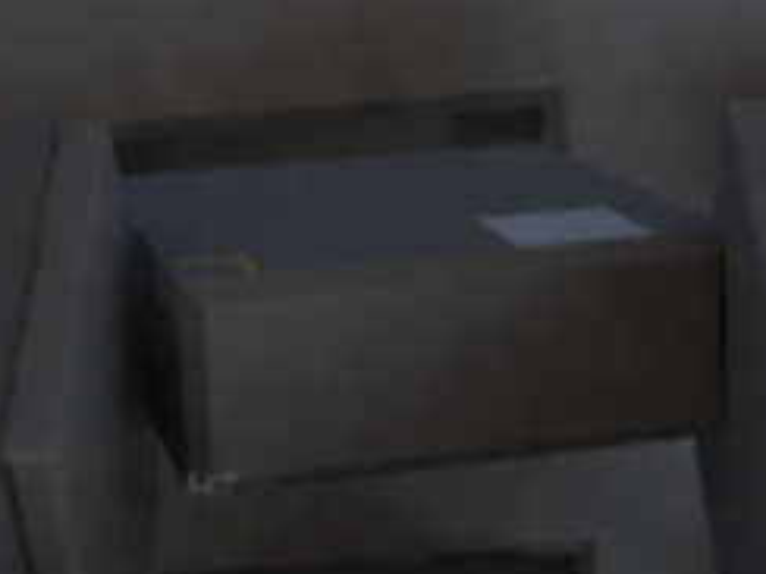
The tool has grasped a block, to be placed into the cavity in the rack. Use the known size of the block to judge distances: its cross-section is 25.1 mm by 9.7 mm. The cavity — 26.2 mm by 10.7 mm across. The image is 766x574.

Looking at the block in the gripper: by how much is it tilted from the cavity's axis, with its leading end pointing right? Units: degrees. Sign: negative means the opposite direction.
-15
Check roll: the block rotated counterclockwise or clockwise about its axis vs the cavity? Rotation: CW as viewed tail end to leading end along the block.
clockwise
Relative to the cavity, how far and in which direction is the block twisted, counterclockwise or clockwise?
It's twisted 3° clockwise.
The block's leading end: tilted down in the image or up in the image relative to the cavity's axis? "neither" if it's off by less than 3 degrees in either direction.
neither
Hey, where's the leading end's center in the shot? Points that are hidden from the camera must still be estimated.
(326, 241)
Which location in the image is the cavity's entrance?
(332, 214)
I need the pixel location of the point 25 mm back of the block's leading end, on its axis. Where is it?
(447, 344)
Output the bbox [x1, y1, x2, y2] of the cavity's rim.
[106, 108, 556, 317]
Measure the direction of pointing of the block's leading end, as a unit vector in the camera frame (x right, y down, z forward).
[-0.26, -0.20, 0.95]
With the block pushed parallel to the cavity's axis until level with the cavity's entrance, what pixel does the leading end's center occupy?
(331, 213)
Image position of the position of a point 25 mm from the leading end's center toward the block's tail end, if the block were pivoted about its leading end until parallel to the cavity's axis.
(307, 366)
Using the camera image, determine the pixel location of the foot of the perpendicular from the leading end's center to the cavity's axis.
(328, 242)
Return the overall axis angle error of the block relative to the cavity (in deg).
15 degrees
